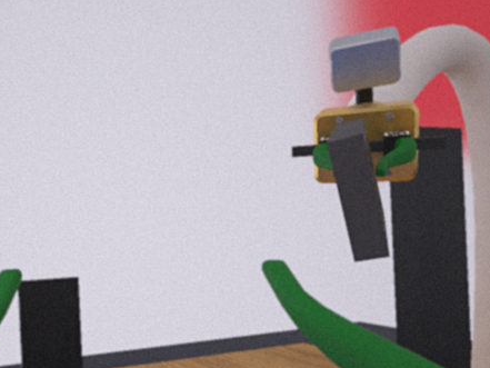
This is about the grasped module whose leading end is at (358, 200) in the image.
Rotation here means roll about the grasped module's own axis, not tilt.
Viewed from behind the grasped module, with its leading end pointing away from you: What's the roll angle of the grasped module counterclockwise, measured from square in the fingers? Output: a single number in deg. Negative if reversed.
-11

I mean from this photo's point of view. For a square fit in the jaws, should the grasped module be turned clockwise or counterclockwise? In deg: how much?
clockwise, 11°
